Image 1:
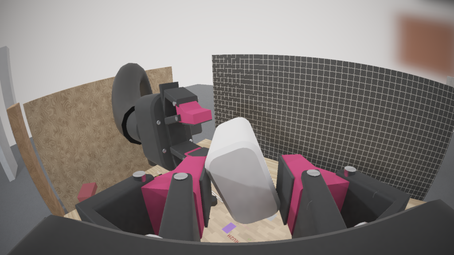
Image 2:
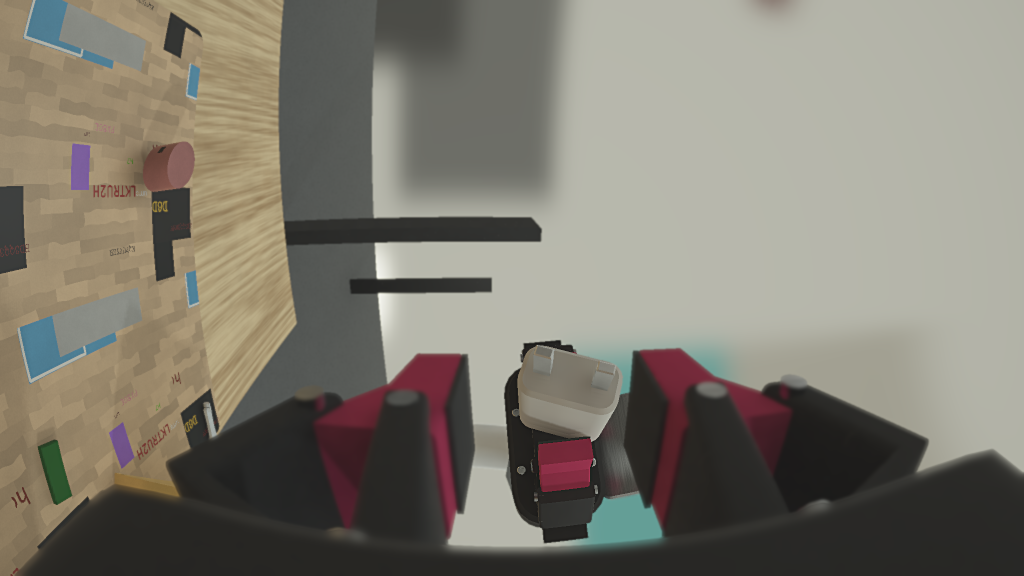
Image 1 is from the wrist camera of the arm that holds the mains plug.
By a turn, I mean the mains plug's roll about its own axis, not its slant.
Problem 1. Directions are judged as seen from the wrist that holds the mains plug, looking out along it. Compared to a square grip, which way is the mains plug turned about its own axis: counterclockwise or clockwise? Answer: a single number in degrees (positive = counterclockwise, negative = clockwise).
+22
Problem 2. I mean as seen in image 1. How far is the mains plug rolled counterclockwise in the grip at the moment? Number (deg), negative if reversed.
+22
